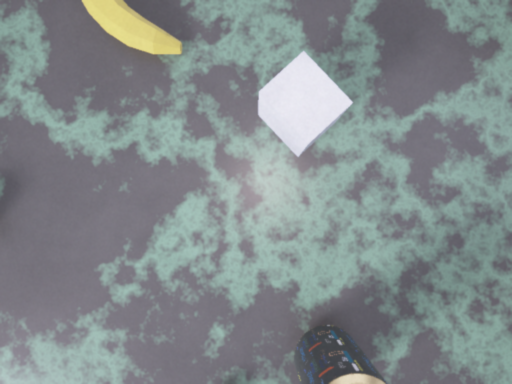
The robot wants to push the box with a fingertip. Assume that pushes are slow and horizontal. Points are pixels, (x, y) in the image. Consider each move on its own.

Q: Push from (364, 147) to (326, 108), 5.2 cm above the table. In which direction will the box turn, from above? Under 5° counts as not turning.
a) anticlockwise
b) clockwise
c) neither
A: a

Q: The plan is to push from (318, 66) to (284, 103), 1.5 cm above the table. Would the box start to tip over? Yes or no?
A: No

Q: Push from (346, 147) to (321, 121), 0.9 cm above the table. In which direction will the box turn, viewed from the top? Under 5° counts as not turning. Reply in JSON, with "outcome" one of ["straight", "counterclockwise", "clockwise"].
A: {"outcome": "counterclockwise"}
